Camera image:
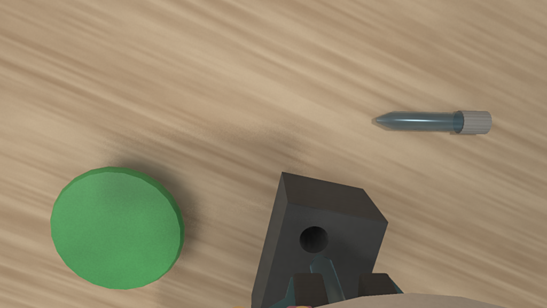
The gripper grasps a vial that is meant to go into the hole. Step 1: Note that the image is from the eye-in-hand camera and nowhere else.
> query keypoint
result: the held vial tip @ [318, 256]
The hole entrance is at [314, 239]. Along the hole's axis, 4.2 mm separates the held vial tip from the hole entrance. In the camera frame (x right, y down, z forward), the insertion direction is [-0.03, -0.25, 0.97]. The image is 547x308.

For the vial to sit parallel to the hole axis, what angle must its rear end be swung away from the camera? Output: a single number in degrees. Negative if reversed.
0
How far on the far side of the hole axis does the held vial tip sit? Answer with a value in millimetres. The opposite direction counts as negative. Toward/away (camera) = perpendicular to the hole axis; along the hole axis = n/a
5.1
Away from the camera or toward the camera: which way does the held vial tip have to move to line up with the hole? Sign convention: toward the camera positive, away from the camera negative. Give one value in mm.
5.1
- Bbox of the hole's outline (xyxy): [299, 226, 328, 253]
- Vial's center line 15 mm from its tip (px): [324, 277]
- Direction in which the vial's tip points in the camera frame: [-0.03, -0.24, 0.97]
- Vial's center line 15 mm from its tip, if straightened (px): [324, 277]
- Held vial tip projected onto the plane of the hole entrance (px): [316, 251]
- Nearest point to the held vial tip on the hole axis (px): [315, 244]
